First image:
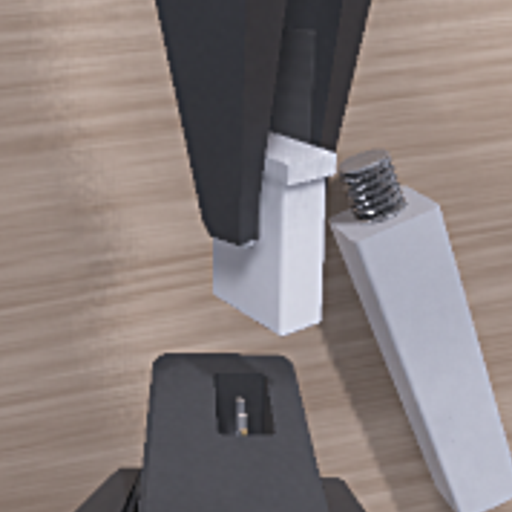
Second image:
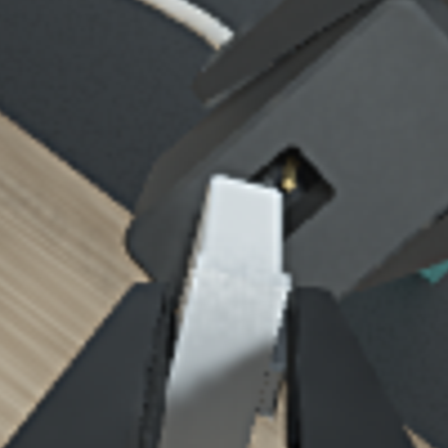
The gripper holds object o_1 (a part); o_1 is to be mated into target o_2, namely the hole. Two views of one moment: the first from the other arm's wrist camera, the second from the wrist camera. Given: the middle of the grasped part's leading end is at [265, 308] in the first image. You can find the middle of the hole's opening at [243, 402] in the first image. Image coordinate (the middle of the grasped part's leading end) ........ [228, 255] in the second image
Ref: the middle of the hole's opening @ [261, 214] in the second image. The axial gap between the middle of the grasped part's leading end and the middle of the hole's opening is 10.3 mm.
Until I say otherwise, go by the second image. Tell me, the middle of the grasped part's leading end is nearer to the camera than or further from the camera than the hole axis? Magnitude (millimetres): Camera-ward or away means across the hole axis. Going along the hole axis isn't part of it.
0 mm
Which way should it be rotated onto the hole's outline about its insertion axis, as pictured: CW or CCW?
CW
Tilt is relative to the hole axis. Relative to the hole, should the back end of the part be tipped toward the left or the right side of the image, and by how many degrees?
Toward the left side, 3 degrees
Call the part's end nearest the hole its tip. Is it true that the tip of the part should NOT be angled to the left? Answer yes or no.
yes
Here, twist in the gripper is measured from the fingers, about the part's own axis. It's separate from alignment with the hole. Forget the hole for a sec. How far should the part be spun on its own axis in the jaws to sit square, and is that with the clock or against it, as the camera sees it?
12 degrees against the clock
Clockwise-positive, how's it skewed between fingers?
+12°
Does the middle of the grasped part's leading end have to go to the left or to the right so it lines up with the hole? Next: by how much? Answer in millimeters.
right, 2 mm
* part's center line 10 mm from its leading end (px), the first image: [266, 218]
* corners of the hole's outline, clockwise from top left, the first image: [214, 372], [265, 373], [276, 435], [217, 435]
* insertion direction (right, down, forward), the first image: [-0.04, 0.98, 0.20]
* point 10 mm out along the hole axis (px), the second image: [252, 265]
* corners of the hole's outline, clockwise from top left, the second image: [185, 234], [292, 141], [339, 193], [231, 286]
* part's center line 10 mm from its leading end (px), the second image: [222, 318]
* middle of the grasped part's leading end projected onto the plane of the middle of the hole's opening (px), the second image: [240, 203]
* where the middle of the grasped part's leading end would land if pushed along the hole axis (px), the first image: [260, 398]
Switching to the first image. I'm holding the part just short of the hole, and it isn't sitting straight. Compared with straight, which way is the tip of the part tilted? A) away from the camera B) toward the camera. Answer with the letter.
A
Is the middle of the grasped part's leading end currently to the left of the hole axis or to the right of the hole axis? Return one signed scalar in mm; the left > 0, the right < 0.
-2
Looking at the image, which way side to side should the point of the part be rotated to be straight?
Left
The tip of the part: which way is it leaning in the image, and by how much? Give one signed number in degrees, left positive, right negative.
-2°
